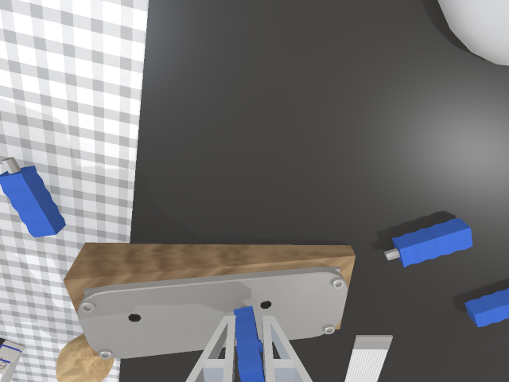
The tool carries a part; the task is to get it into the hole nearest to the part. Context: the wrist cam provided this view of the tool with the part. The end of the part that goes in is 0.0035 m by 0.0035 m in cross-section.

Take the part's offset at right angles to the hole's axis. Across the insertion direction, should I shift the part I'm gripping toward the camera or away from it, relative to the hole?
I should shift it away from the camera.
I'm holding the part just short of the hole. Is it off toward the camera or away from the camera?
It's off toward the camera.
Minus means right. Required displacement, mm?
-8.6 mm
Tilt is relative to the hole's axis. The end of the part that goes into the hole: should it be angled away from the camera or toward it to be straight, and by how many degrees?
Toward the camera, 8°
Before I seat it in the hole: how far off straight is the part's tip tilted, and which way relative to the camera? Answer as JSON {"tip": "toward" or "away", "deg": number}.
{"tip": "away", "deg": 8}
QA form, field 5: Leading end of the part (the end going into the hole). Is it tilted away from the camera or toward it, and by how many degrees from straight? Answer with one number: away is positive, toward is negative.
8°
